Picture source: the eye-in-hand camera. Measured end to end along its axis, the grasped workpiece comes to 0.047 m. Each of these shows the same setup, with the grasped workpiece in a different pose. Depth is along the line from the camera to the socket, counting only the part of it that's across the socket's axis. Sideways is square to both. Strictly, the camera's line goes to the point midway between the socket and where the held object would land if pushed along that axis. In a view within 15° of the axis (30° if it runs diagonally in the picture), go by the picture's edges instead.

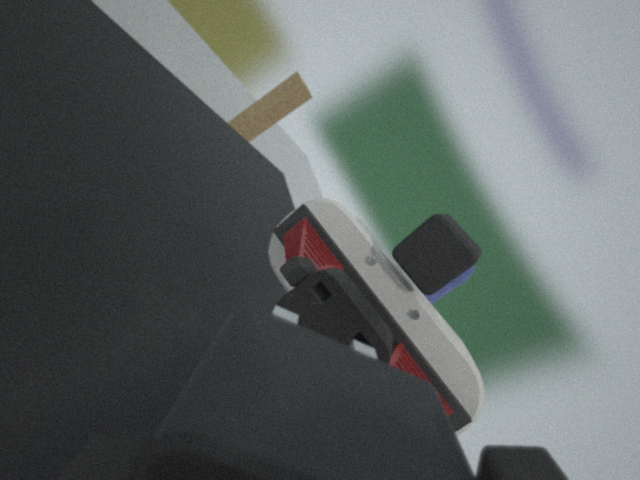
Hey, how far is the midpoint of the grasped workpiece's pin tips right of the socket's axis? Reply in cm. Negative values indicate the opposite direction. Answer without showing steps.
+0.1
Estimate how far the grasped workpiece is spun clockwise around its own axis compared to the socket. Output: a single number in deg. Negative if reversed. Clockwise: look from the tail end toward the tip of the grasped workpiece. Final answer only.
-22
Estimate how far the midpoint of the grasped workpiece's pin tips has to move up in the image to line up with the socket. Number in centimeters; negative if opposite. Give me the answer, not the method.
-0.2
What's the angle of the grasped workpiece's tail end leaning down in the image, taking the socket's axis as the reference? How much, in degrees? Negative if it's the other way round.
+18
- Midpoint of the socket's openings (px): (340, 316)
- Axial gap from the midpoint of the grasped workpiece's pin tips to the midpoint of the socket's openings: 2.7 cm

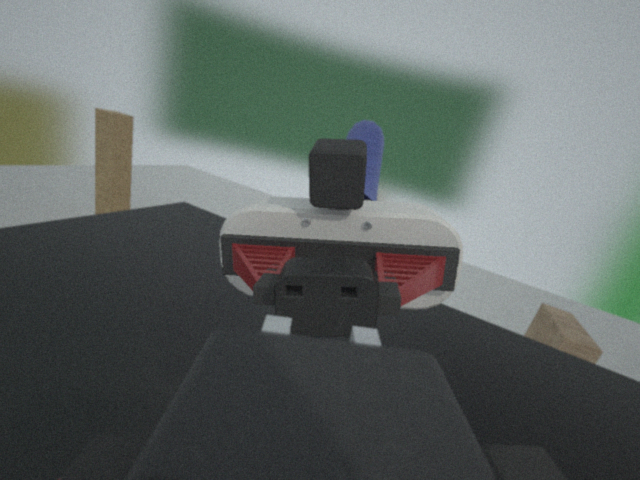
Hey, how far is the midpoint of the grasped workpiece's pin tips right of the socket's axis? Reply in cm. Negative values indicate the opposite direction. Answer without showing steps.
0.0
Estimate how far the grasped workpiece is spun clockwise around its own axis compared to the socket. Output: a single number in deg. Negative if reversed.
+7
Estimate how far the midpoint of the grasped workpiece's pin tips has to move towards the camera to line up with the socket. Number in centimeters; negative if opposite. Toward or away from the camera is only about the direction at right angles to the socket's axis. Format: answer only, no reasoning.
-0.9
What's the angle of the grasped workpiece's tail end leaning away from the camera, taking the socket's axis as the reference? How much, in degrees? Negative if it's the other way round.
+2
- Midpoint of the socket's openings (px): (321, 292)
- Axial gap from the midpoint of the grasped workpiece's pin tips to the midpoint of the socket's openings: 4.0 cm

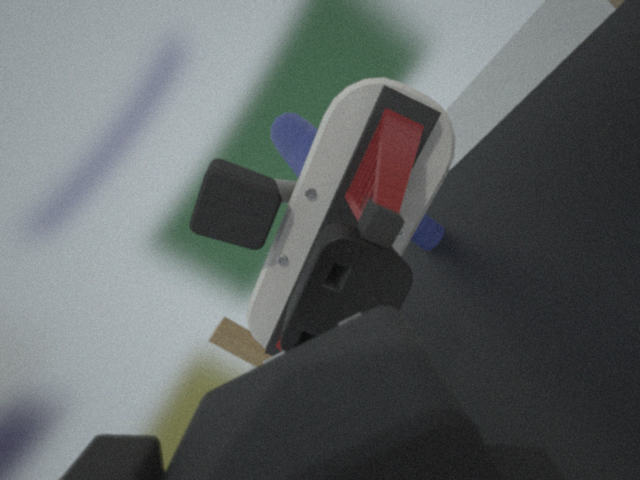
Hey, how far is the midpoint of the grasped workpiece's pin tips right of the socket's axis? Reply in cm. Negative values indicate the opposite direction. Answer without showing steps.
-0.1
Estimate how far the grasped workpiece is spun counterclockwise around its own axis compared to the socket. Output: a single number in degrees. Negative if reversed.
-39
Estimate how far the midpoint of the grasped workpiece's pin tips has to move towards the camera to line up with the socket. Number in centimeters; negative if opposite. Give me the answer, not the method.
+0.6
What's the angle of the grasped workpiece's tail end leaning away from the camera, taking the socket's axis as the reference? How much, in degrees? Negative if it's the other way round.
-2
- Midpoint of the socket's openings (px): (320, 311)
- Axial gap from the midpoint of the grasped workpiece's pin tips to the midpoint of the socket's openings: 0.6 cm

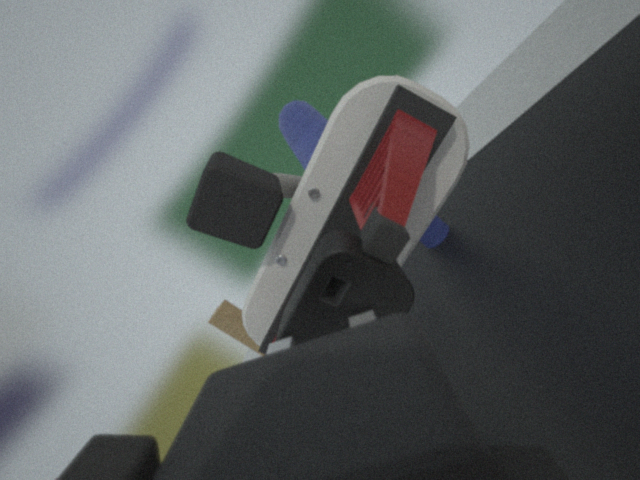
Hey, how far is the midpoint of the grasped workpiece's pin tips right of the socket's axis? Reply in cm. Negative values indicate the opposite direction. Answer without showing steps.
+0.2
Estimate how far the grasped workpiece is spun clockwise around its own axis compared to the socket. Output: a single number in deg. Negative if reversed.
+43
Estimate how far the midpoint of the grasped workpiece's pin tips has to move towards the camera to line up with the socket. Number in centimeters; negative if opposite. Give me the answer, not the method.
+0.1
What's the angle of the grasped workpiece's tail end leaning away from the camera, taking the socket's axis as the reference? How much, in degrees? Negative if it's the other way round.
0
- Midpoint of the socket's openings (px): (315, 324)
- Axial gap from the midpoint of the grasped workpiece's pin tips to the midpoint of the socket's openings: 0.2 cm

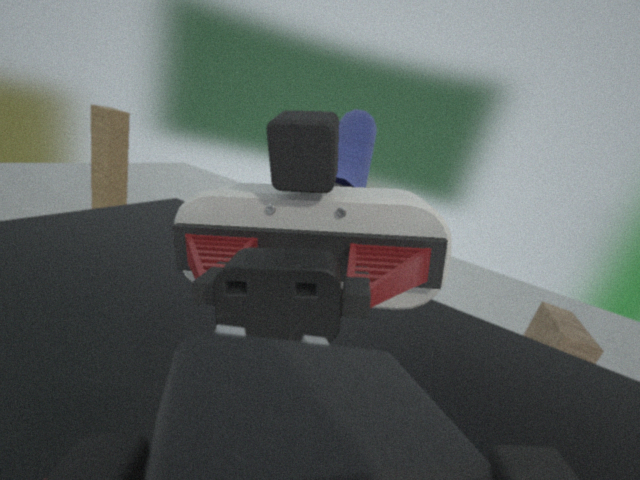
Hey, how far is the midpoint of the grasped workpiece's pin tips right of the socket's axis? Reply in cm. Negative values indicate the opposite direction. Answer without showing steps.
+0.5
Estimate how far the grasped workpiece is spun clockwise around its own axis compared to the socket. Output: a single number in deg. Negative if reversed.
+18
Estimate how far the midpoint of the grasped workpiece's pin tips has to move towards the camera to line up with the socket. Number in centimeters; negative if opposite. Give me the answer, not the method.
+0.2
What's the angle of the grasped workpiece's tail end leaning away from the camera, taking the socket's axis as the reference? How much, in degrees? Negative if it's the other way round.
-8
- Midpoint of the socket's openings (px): (270, 289)
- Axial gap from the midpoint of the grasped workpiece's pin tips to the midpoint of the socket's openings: 2.1 cm

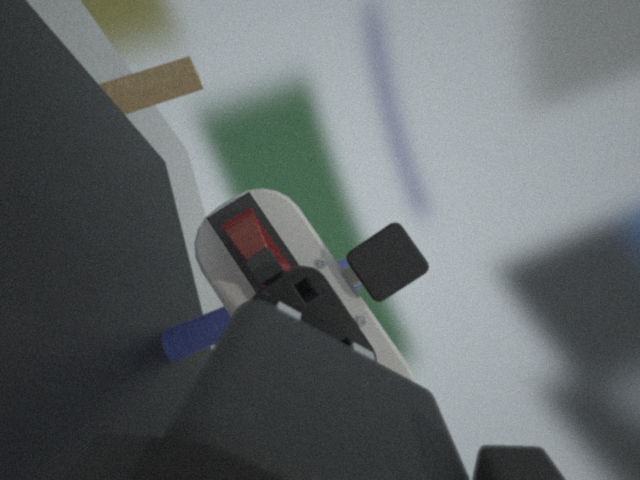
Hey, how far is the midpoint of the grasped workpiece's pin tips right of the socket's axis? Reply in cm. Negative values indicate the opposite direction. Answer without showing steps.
-0.3
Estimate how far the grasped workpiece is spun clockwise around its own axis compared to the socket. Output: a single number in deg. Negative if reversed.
-26
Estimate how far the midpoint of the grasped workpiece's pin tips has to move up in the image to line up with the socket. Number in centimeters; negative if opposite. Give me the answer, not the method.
+0.1
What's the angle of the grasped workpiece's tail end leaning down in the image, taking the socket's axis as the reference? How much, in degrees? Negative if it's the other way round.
+20
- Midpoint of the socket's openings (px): (326, 320)
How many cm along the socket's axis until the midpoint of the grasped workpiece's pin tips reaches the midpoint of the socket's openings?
Can't tell exactly when looking along the axis: about 0.6 to 1.7 cm. A side view would settle it.

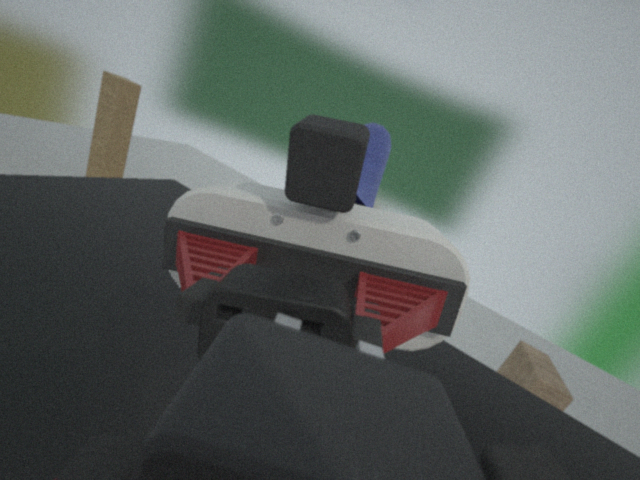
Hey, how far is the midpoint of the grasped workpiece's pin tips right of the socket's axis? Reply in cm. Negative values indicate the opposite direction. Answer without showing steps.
+1.6
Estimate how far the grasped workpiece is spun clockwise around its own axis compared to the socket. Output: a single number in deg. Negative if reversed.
+9
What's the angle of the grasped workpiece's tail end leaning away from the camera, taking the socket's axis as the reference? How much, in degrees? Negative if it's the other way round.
-1
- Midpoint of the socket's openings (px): (269, 321)
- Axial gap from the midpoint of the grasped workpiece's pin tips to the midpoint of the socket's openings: 0.2 cm
